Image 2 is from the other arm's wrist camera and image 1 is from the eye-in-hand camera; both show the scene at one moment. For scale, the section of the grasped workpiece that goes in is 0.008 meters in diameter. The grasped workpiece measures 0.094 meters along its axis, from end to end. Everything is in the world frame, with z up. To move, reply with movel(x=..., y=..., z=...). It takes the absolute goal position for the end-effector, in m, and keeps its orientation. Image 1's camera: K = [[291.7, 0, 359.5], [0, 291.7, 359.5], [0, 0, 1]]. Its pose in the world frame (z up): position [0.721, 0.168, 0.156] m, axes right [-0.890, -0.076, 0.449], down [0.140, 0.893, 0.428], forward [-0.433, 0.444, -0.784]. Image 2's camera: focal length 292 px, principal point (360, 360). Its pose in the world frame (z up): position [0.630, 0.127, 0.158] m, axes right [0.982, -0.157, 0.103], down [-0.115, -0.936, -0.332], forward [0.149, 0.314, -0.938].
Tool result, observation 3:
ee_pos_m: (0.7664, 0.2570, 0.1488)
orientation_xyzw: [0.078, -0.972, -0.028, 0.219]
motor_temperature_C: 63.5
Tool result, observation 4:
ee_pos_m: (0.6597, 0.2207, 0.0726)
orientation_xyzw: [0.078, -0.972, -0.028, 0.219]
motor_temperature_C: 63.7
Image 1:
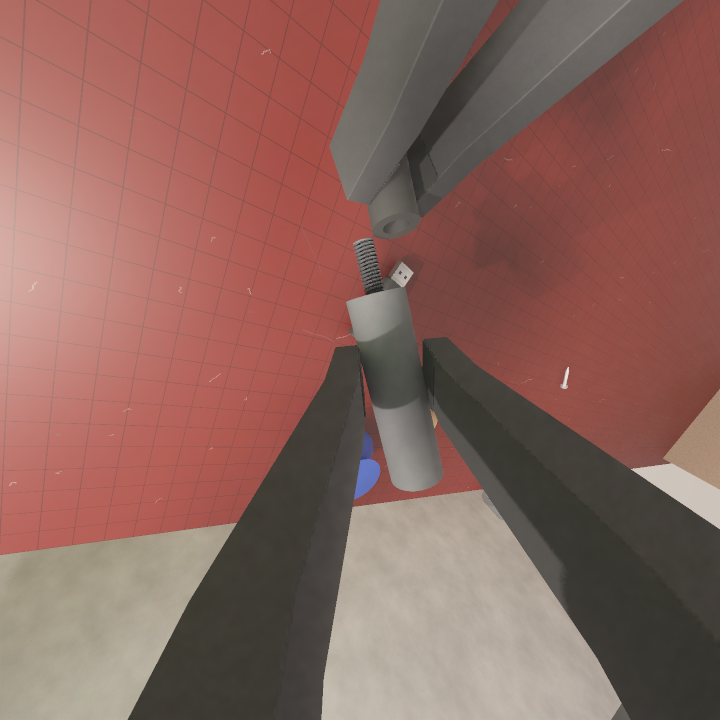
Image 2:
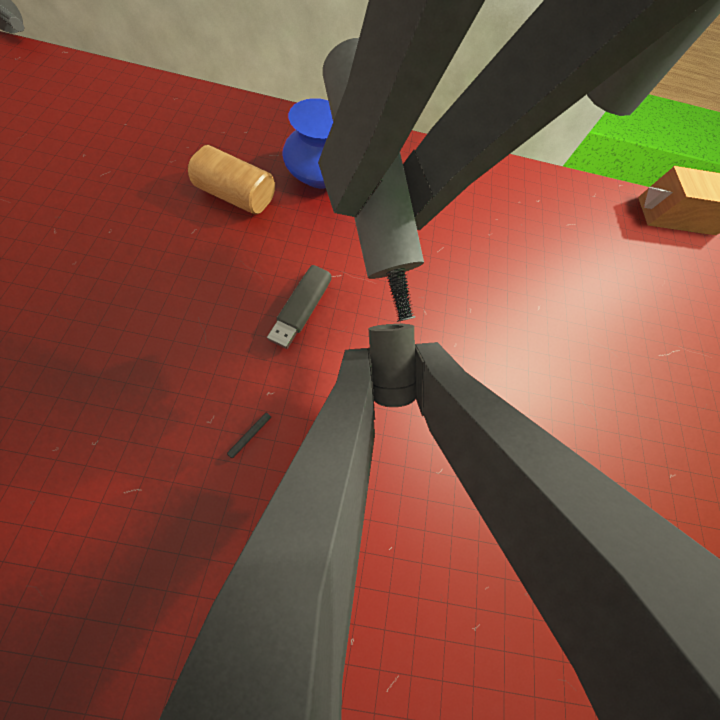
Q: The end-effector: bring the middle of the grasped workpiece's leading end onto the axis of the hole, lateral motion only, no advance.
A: movel(x=0.6508, y=0.2158, z=0.0800)
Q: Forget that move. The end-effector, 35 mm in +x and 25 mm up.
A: movel(x=0.6947, y=0.2207, z=0.0976)
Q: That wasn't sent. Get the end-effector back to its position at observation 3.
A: movel(x=0.7664, y=0.2570, z=0.1488)
